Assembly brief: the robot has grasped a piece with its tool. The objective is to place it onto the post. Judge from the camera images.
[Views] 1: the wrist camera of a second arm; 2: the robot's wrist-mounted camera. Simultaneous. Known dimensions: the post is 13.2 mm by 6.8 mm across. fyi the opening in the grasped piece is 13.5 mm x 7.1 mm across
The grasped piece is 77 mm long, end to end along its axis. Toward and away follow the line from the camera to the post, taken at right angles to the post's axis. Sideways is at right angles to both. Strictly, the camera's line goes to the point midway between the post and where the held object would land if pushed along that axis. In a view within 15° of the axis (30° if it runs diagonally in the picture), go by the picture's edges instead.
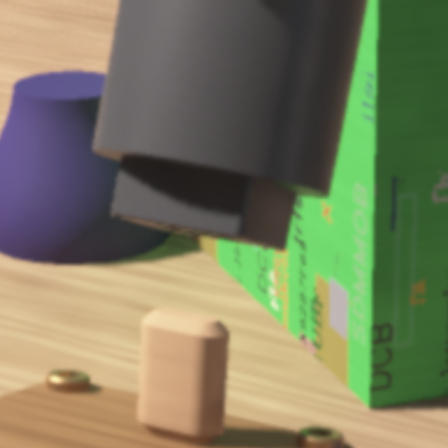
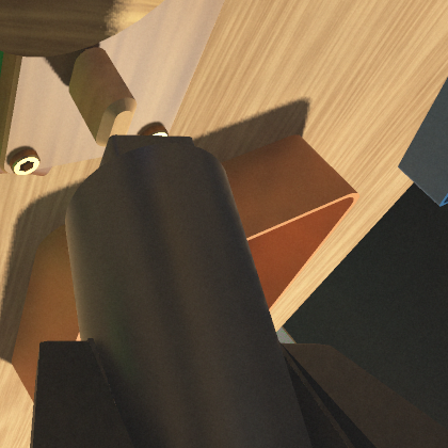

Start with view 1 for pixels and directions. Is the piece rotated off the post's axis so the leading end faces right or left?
left
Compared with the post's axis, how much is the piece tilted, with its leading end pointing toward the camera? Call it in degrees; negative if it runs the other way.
+13.3
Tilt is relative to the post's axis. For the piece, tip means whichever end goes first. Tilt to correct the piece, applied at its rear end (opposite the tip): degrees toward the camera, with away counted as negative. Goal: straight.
13.3°
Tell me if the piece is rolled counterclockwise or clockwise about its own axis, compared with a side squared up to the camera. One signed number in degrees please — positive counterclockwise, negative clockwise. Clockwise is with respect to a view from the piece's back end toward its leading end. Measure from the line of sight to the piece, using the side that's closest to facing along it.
-29.9
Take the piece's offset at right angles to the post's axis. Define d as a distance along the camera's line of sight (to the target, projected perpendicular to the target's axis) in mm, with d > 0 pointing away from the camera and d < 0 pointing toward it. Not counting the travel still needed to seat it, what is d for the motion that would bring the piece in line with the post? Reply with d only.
-1.4
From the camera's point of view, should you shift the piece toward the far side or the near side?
The near side
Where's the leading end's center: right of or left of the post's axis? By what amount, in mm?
right, 1.1 mm
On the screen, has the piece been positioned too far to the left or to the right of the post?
It has been positioned too far to the right.
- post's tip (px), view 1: [186, 314]
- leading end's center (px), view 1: [199, 233]
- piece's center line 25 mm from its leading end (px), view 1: [233, 51]
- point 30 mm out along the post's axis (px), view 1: [198, 95]
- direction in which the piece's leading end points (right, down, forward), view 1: [-0.20, 0.97, 0.15]
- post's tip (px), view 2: [119, 129]
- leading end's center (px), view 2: [136, 173]
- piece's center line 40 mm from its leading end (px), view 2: [181, 381]
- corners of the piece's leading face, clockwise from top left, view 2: [109, 133], [194, 135], [159, 209], [84, 208]
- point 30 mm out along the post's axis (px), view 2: [192, 256]
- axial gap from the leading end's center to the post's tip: 11.2 mm
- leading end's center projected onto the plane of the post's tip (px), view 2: [111, 129]
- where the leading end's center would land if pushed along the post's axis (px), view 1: [194, 312]
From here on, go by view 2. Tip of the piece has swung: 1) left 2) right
2
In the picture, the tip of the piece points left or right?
right
